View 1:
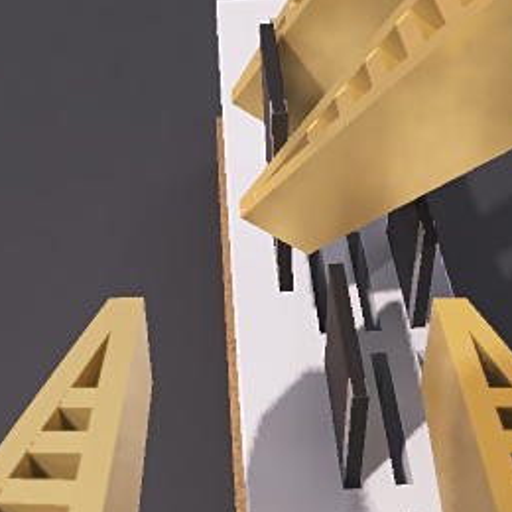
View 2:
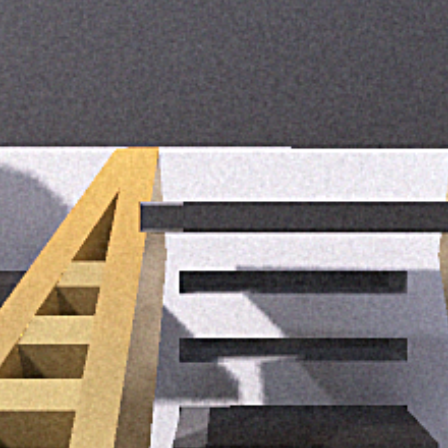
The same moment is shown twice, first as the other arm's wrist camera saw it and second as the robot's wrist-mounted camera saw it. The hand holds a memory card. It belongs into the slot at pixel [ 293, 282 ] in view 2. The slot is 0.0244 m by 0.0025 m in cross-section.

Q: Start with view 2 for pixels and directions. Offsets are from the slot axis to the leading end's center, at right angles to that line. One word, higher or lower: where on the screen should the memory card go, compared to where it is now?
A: lower

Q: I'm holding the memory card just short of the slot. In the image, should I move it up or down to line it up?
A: down

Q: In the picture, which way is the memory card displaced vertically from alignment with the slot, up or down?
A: Up

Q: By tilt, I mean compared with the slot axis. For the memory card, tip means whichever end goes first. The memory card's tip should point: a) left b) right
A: a

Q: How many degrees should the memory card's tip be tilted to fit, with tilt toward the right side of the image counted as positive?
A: -1.9°
